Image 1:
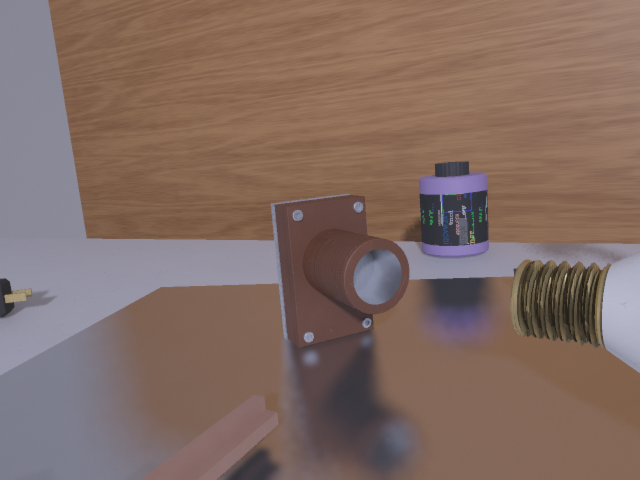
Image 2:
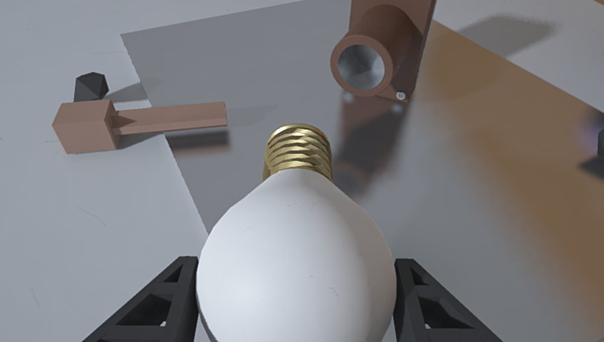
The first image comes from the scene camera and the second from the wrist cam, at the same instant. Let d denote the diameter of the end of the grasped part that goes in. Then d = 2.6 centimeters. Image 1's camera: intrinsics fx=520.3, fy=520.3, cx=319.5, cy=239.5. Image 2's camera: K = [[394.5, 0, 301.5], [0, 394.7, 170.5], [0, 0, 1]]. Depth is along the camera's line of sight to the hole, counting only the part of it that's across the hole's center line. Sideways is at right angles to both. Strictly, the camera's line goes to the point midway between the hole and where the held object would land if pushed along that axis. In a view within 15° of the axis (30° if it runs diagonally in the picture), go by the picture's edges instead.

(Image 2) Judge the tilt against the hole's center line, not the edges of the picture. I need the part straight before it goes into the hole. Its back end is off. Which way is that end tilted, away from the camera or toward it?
Toward the camera.
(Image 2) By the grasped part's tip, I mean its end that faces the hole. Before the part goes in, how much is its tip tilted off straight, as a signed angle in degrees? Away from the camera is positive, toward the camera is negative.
+11.8°
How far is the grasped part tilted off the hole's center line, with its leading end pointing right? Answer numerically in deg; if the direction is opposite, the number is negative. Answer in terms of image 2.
-21.9
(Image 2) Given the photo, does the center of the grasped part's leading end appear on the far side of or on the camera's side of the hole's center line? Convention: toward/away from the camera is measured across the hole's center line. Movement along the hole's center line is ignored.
Camera's side
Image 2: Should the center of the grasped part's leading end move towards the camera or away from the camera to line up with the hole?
Away
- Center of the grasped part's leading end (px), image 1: [522, 297]
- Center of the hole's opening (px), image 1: [378, 276]
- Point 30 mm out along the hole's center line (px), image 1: [415, 289]
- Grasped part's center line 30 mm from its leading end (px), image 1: [627, 308]
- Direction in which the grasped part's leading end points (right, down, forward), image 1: [-0.77, -0.04, 0.64]
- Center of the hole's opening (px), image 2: [360, 67]
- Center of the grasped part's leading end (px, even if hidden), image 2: [298, 147]
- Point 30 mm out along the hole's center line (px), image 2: [341, 94]
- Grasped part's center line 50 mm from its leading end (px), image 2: [296, 254]
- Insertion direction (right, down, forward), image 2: [0.42, -0.62, 0.66]
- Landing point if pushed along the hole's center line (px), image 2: [366, 54]
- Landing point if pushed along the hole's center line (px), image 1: [381, 258]
